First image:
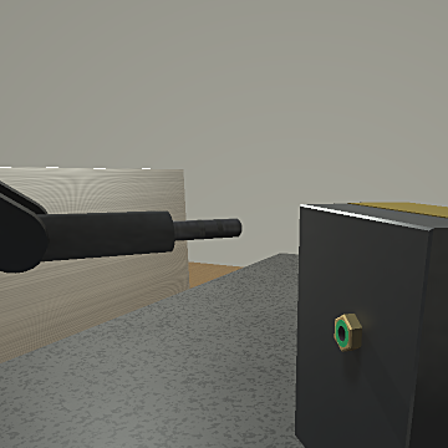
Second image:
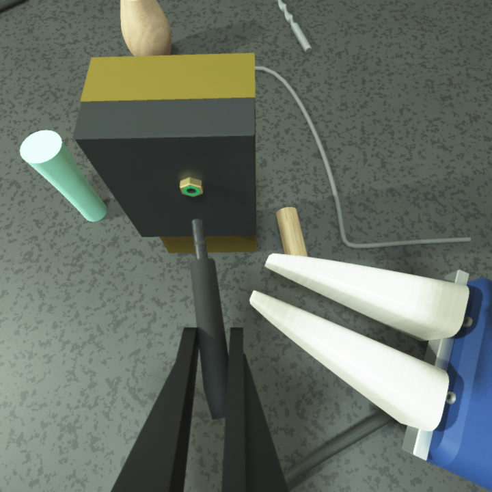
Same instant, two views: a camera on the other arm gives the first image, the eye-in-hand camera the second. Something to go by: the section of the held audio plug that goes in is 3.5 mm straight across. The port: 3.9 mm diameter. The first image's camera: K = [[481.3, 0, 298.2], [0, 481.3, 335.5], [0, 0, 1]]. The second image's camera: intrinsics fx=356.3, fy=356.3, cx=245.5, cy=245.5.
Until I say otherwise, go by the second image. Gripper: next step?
Tilt the held audio plug's rear end 9 degrees left, pivoting on its leading end. Shift the held audio plug 0.0026 m left and 0.0285 m to the far side. Then guide it straight in.
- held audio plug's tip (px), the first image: [239, 227]
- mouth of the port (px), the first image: [341, 333]
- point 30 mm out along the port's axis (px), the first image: [223, 348]
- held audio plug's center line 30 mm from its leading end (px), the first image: [70, 236]
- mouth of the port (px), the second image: [191, 190]
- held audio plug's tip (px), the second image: [197, 220]
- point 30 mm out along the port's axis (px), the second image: [186, 259]
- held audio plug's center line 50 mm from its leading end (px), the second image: [219, 398]
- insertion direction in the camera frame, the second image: [0.00, -0.91, 0.41]
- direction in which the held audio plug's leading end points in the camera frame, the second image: [-0.16, -0.90, 0.40]
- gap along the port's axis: 0.0283 m
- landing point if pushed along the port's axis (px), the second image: [201, 145]
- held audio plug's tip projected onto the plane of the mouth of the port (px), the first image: [366, 224]

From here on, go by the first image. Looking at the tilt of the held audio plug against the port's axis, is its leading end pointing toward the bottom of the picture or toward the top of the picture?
up

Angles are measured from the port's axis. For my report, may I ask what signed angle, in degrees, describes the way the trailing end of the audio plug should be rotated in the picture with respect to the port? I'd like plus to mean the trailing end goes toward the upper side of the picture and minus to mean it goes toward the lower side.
+3°
